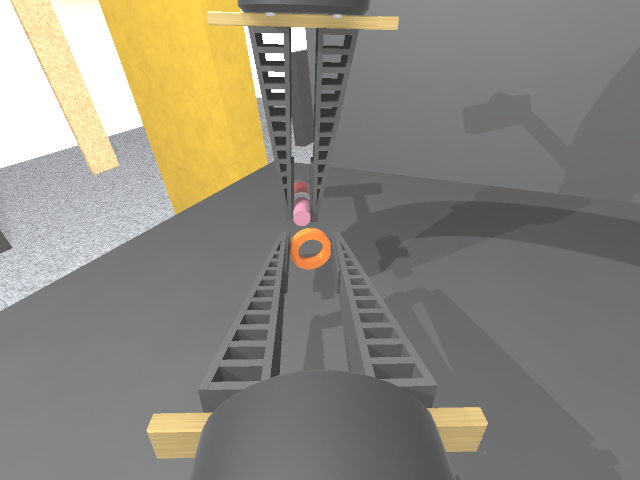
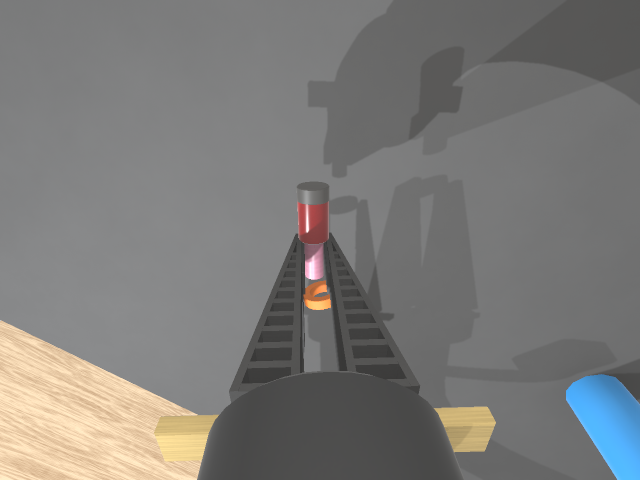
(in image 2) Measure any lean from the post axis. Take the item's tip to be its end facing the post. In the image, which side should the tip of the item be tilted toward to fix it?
Right

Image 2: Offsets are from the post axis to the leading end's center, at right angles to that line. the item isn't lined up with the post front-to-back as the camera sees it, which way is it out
back, away from the camera

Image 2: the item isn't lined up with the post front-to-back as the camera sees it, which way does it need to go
forward, toward the camera

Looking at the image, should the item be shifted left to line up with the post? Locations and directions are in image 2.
Yes
